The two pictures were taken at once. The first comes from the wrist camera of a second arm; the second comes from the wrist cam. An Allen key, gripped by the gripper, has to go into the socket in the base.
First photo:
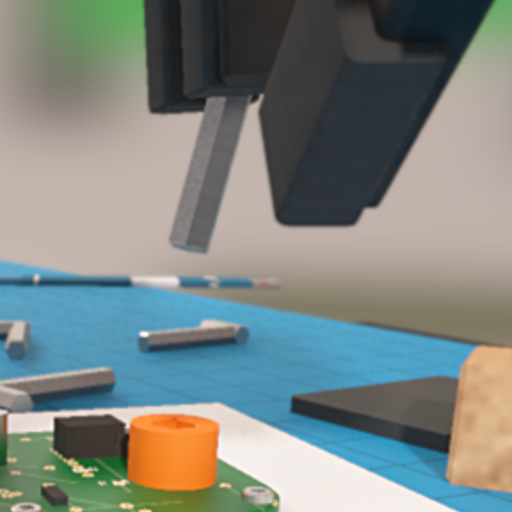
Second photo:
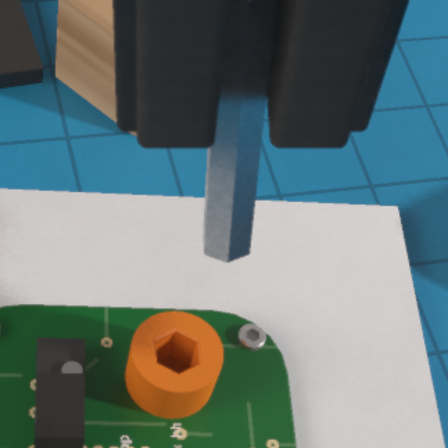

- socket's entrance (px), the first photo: (174,423)
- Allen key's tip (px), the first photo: (187,249)
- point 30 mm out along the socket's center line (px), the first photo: (186,224)
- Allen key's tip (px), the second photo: (225,248)
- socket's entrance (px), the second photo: (177,350)
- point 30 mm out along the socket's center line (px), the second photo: (213,227)
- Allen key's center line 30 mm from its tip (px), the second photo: (245,12)
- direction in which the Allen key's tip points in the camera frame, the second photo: [0.00, 0.70, 0.72]
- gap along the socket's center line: 26.6 mm
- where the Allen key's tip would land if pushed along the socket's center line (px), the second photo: (191,354)
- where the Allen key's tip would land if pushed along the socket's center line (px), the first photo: (176,426)
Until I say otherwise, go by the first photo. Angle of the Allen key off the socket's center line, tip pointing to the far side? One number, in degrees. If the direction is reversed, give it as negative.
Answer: -12
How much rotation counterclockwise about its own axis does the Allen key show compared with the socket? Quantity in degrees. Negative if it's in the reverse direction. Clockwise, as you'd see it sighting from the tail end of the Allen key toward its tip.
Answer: -3
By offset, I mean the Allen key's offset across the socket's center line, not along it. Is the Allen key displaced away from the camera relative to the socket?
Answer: No
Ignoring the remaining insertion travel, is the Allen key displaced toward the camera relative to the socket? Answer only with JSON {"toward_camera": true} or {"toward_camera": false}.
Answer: {"toward_camera": true}
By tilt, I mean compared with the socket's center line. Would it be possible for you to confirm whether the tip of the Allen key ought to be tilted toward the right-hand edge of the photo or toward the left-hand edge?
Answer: It ought to be tilted toward the right-hand edge.
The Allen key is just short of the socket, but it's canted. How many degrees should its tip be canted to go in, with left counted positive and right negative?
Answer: -12°
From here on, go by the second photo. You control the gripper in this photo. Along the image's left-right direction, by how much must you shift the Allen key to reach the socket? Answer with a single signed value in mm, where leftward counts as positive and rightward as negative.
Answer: +2.1 mm
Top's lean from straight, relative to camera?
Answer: 14° away from the camera.
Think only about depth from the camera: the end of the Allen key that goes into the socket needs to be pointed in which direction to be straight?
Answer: Away from the camera
